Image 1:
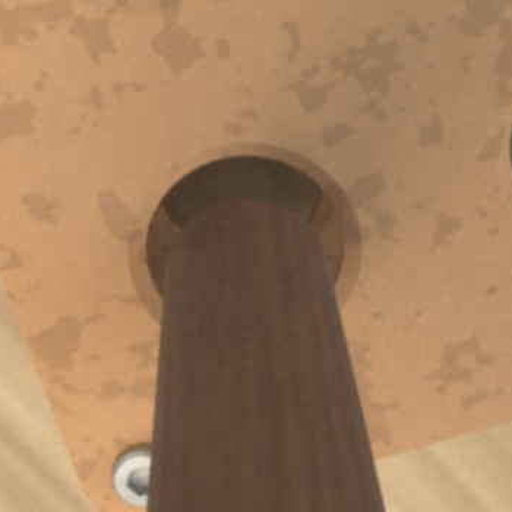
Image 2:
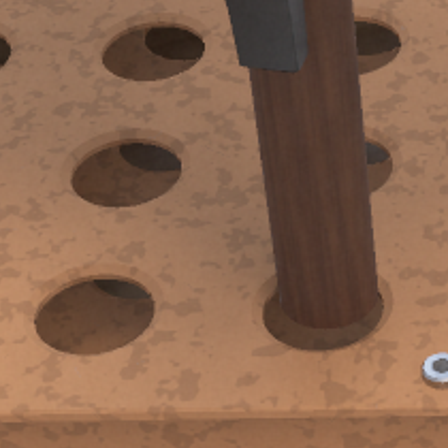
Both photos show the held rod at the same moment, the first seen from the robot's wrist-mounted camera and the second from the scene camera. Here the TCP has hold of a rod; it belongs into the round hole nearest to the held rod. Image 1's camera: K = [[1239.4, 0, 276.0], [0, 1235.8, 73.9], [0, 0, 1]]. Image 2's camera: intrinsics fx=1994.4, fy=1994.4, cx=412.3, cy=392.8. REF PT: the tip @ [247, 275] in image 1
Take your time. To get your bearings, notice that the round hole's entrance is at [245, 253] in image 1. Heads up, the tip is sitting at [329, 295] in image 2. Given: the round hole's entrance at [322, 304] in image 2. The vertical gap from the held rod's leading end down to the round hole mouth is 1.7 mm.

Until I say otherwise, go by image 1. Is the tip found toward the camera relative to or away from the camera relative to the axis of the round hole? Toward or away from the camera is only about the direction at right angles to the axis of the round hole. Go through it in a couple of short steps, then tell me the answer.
Image 1: tip at [247, 275], round hole at [245, 253]
Image 2: tip at [329, 295], round hole at [322, 304]
Let g be the gap along the axis, d the offset away from image 1's camera, and s the offset to the right in image 1
s ≈ 0.0 mm
In image 1 it looks 1.7 mm out along the axis: 0.4 g + 0.92 d = 1.7
In image 2 it looks 1.0 mm out along the axis: 0.75 g - 0.24 d + 0.61 s = 1.0
Solving: g = 1.7 mm, d = 1.1 mm
Final answer: away
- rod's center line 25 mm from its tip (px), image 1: [260, 450]
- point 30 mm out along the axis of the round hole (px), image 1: [260, 465]
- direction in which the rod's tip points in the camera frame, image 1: [-0.05, -0.26, 0.96]
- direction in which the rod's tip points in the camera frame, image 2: [0.06, 0.72, 0.69]
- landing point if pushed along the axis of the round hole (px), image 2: [330, 305]
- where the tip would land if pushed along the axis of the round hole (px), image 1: [246, 266]
